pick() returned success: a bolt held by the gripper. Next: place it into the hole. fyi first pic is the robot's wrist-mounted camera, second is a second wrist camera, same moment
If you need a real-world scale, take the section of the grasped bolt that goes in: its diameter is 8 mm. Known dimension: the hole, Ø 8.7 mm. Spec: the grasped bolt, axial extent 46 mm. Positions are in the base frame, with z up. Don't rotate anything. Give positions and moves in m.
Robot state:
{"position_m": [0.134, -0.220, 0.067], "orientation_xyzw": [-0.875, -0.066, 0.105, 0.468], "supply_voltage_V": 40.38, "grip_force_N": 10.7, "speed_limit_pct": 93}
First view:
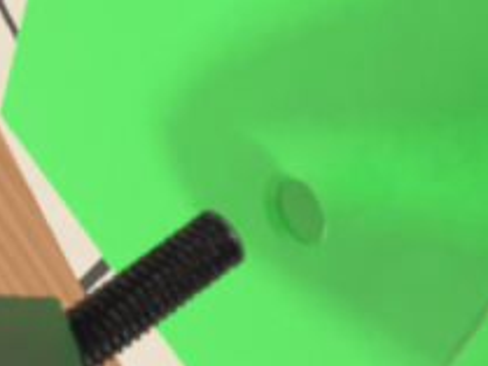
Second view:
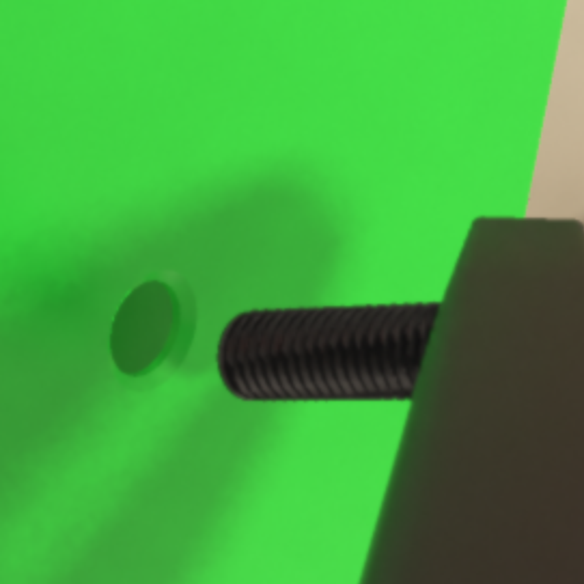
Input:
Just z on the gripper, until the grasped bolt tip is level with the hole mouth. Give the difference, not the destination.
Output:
[0.000, 0.000, -0.010]
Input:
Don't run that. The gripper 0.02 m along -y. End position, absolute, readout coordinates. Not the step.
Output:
[0.134, -0.240, 0.067]
